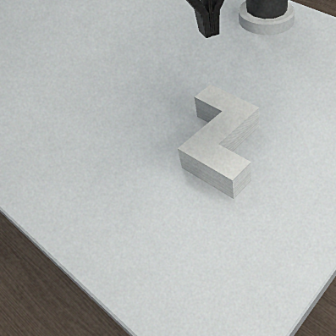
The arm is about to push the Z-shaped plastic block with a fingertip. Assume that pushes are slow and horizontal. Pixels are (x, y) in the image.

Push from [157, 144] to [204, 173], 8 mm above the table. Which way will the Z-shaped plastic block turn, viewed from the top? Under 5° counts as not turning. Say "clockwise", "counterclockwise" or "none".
counterclockwise
